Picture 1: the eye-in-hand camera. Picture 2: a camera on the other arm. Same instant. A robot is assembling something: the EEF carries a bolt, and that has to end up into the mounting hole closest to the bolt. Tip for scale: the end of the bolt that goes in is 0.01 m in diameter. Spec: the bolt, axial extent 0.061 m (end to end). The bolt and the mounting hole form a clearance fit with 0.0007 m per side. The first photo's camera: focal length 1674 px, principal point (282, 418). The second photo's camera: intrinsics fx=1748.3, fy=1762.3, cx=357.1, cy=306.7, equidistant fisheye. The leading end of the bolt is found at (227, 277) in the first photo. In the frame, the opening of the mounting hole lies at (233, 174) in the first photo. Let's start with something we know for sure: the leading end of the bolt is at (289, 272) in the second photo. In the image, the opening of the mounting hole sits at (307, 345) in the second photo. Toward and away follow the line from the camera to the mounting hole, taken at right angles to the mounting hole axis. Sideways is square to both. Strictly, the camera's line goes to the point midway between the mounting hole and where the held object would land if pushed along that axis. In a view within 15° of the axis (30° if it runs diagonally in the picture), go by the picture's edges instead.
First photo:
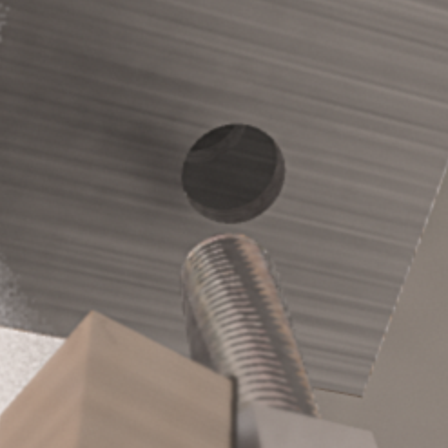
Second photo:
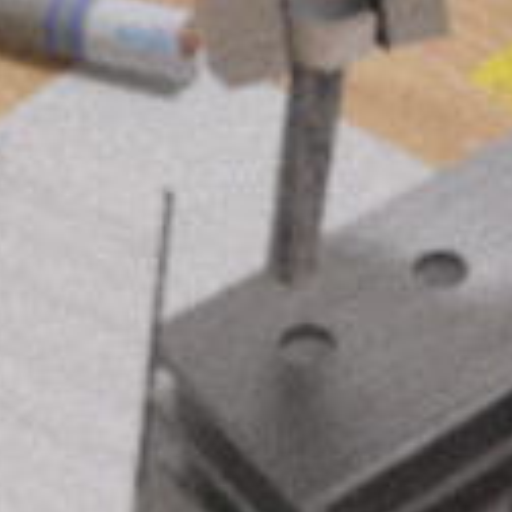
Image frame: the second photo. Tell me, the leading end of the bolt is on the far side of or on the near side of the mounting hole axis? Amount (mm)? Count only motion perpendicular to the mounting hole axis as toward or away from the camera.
Far side, 6.2 mm
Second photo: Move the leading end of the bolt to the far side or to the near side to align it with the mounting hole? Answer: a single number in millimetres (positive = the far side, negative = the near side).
-6.2
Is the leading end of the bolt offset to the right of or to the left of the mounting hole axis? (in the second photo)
Left
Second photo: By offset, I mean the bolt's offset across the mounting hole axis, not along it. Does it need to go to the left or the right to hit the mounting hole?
right
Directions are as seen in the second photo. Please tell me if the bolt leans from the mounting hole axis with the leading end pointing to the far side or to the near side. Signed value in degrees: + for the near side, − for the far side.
3
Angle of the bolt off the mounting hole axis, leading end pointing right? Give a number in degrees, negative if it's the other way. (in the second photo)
-8
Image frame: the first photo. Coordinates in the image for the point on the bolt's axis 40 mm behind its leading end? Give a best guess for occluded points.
(264, 440)
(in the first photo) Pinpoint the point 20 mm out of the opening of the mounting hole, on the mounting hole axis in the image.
(273, 244)
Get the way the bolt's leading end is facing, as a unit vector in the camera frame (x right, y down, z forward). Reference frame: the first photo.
[-0.10, -0.40, 0.91]
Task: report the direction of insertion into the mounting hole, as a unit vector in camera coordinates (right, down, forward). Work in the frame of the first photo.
[-0.22, -0.46, 0.86]
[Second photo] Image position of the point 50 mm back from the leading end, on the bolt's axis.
(320, 52)
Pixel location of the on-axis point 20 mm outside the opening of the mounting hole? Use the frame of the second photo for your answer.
(304, 270)
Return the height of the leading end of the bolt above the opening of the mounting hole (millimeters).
13.5 mm
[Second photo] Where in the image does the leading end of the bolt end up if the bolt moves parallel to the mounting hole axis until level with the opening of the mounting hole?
(291, 322)
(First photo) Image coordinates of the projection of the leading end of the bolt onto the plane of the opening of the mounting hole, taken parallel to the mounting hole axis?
(204, 228)
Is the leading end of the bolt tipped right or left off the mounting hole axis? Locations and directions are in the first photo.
Right
